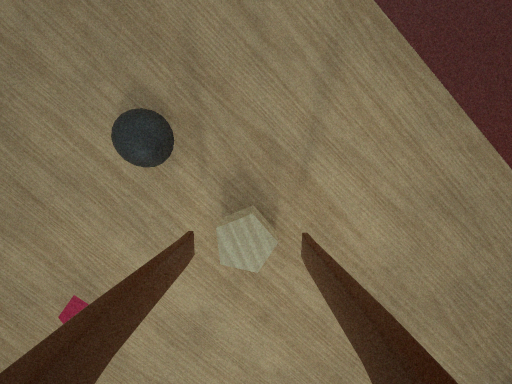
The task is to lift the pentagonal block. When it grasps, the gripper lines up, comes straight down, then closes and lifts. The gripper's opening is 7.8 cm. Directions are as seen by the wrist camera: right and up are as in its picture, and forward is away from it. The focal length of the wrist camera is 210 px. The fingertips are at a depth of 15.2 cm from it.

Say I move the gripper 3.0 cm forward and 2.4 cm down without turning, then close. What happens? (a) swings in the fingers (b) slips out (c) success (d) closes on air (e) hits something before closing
c

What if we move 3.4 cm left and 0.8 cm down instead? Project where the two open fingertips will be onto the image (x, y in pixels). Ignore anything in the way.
(147, 254) and (254, 256)

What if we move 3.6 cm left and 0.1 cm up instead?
(145, 241) and (252, 243)
